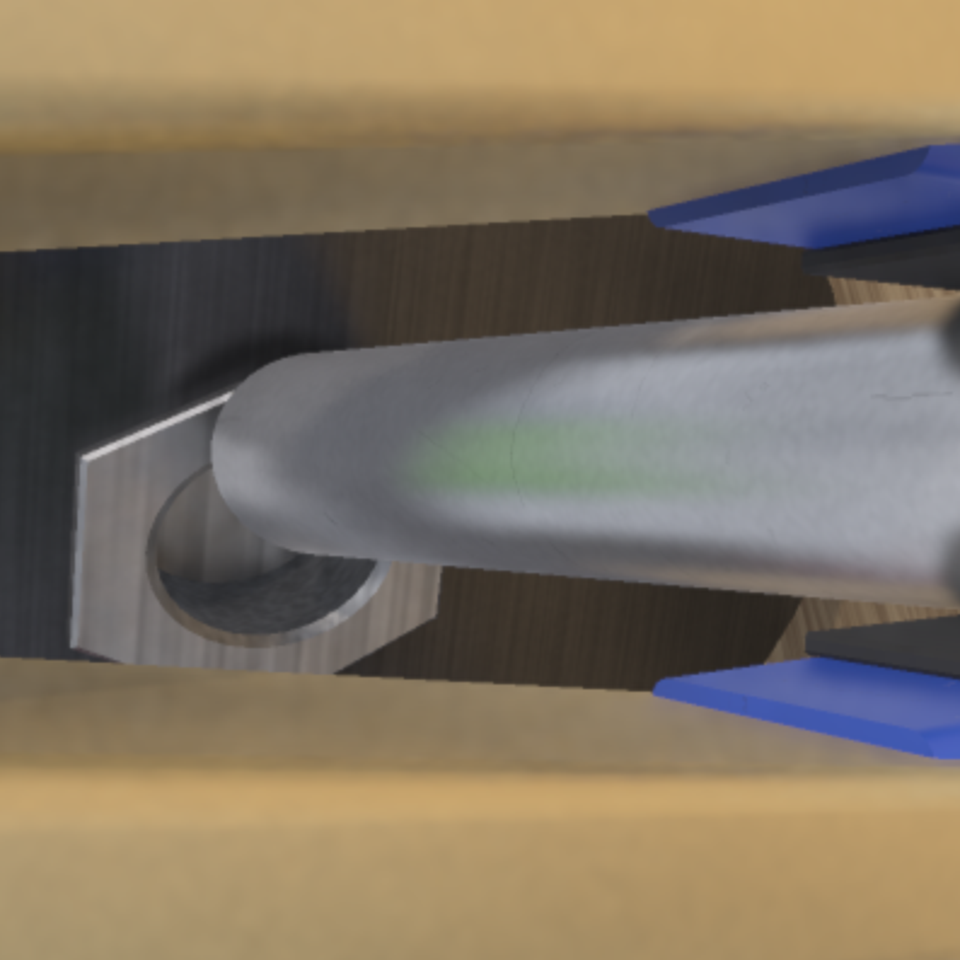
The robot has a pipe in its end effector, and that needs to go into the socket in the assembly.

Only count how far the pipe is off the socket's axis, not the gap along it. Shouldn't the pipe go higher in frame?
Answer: No

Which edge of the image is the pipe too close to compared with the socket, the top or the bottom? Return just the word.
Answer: top

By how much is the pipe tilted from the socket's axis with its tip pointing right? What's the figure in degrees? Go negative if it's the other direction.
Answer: -11

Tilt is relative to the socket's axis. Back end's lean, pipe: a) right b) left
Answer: a

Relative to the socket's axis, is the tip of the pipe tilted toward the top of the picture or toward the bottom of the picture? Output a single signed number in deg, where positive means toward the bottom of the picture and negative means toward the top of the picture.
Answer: 14

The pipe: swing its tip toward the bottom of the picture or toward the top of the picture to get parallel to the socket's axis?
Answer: up

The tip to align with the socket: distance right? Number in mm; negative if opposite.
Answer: -4.9

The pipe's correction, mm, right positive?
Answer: -4.9 mm

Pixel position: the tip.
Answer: (326, 453)

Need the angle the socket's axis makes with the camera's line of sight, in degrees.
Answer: 26°

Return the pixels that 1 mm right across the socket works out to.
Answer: 12.8

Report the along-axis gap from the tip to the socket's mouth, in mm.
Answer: 4.6 mm

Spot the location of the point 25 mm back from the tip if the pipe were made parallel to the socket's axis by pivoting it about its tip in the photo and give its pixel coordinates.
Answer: (436, 550)

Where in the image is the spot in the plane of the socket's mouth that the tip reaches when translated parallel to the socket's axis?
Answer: (309, 438)
